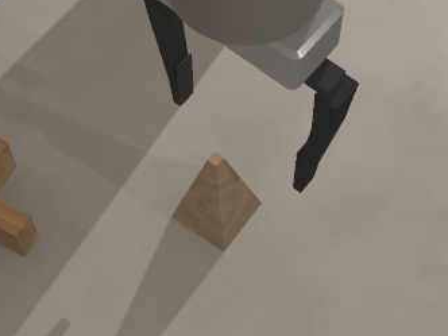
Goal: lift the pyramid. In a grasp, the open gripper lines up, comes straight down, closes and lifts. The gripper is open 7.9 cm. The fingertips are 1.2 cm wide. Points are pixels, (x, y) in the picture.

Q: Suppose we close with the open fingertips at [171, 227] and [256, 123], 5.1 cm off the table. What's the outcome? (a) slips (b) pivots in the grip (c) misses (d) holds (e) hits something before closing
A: d
